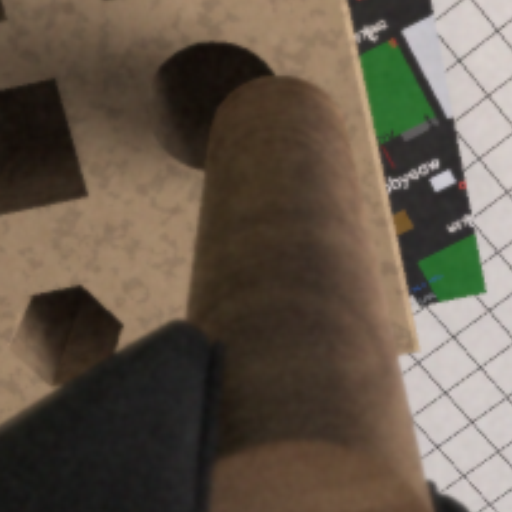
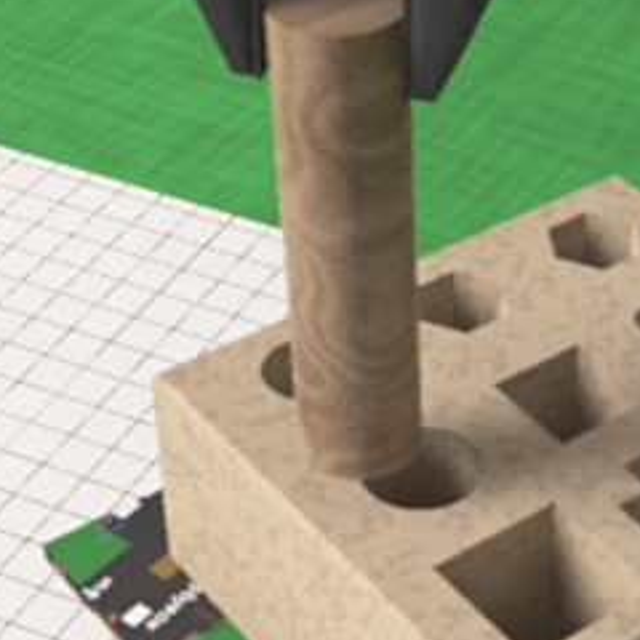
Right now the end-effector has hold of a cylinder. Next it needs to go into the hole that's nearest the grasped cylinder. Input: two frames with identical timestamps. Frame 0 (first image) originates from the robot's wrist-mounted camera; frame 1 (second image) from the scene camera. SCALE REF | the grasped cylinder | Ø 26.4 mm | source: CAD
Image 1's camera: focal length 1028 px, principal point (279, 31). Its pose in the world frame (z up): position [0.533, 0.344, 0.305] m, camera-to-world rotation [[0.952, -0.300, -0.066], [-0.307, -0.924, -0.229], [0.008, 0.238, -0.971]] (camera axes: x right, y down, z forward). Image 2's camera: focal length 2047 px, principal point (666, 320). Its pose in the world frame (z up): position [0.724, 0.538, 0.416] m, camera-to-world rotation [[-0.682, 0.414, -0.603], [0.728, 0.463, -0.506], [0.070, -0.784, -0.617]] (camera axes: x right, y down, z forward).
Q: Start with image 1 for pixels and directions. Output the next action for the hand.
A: Move the cylinder 12.8 mm left and 2.4 mm closer to the camera. Then slide it straight in.
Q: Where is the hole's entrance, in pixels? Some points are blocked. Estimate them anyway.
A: (215, 107)
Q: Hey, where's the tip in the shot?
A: (278, 140)
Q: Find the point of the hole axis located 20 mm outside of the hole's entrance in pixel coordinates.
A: (209, 141)
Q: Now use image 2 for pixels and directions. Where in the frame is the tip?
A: (361, 439)
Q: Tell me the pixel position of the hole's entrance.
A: (421, 467)
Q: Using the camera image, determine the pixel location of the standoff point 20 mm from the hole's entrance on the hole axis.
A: (421, 398)
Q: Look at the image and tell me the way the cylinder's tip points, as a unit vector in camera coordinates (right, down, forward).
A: [-0.05, 0.80, 0.60]
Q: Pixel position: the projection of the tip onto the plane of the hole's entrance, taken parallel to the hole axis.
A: (362, 474)
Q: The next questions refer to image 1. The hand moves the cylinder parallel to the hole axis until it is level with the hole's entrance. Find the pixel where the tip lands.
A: (278, 123)
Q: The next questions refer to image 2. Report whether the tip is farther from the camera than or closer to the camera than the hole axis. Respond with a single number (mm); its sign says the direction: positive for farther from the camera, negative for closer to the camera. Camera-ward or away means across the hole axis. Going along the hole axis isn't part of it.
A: -1.7
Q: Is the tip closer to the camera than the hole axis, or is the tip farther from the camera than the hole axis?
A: closer
